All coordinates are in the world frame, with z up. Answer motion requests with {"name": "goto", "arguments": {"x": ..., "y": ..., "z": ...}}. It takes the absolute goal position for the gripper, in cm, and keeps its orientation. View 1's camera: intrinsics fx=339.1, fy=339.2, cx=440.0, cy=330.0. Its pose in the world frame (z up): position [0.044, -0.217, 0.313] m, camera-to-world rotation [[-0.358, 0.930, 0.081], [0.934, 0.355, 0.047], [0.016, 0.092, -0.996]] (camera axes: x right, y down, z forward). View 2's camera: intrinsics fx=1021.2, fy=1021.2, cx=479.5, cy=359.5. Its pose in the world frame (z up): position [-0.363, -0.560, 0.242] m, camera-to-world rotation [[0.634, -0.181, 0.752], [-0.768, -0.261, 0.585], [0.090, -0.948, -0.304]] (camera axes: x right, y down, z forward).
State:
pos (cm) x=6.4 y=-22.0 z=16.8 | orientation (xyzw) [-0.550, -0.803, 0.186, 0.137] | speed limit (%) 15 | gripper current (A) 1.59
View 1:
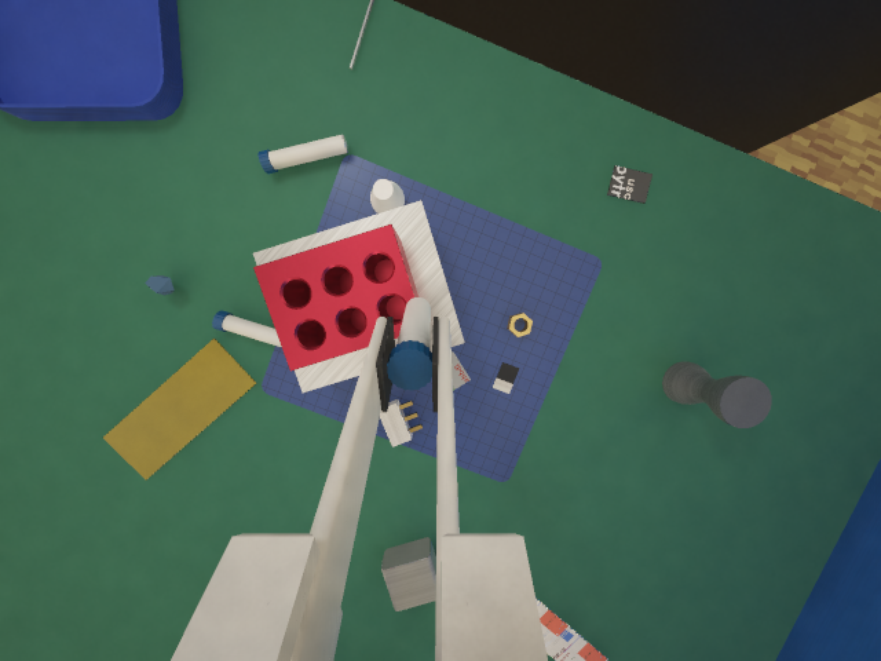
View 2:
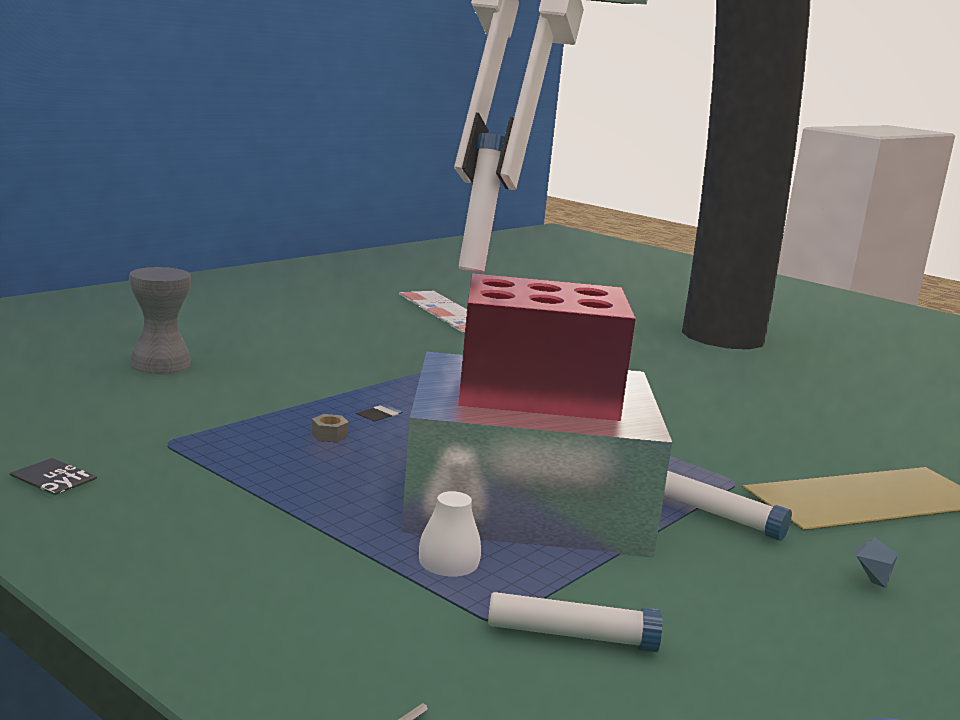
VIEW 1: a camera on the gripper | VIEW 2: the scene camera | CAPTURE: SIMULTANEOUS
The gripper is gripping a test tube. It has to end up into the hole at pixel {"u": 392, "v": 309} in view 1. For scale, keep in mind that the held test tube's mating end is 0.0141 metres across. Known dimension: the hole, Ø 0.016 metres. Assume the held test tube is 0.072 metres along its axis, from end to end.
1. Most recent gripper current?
1.59 A
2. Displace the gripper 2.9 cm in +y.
{"name": "goto", "arguments": {"x": 6.4, "y": -19.1, "z": 16.8}}
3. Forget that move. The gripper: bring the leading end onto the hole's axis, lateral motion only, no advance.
{"name": "goto", "arguments": {"x": 7.0, "y": -23.4, "z": 16.8}}
